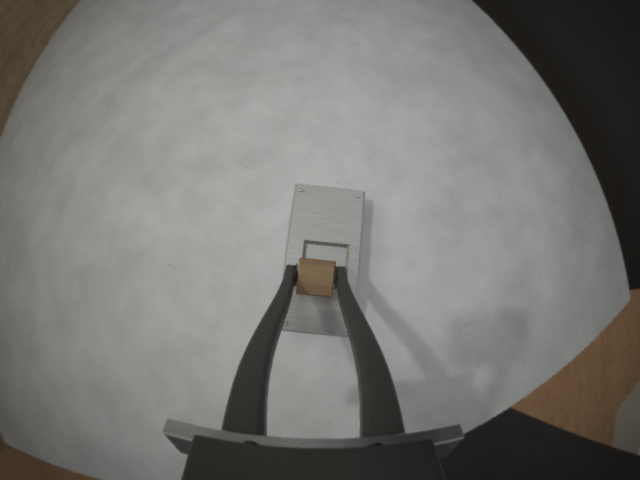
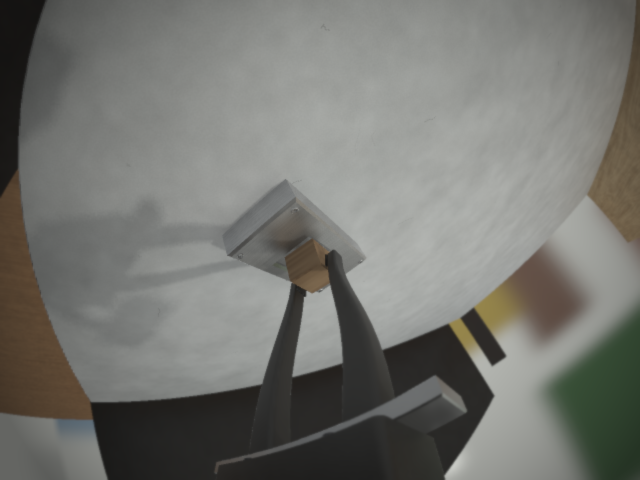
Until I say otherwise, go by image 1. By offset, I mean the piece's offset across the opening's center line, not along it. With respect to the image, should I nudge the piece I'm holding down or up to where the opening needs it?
up
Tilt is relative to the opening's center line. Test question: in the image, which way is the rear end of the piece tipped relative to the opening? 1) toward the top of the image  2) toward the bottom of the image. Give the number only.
2
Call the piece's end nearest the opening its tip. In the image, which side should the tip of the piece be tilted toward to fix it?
Right
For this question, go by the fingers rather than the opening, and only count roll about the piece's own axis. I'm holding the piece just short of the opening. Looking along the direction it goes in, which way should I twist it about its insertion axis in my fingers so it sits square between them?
Counterclockwise
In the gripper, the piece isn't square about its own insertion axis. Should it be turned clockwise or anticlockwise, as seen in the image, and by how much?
anticlockwise, 4°
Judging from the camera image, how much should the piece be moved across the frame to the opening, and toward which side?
7.6 mm toward the right
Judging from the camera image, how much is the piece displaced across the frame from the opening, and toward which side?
7.6 mm toward the left
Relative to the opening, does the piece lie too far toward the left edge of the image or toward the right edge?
It lies too far toward the left edge.
